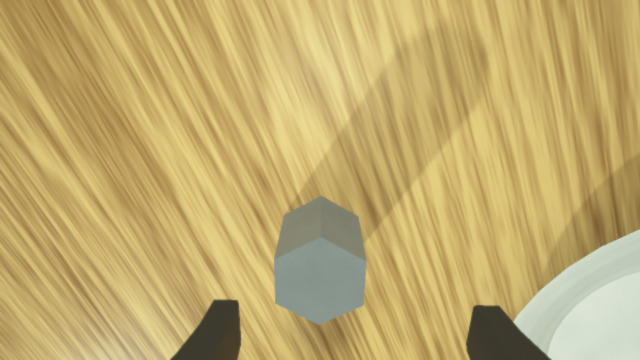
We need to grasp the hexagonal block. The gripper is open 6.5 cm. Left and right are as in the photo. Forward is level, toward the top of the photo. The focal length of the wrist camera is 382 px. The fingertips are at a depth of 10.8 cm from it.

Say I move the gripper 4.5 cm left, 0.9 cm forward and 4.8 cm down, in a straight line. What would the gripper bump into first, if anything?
The hexagonal block

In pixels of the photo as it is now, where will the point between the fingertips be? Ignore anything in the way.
[232, 216]

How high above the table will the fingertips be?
2.1 cm

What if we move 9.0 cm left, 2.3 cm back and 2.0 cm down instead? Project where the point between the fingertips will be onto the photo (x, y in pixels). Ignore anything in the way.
[96, 333]

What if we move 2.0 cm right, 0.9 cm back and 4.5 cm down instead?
[394, 262]

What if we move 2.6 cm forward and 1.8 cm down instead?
[353, 212]

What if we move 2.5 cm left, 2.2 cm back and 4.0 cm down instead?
[283, 296]

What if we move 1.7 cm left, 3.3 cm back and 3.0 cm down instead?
[301, 335]

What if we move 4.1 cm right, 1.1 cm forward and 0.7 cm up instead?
[518, 309]

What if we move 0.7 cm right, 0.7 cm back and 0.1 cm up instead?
[378, 344]
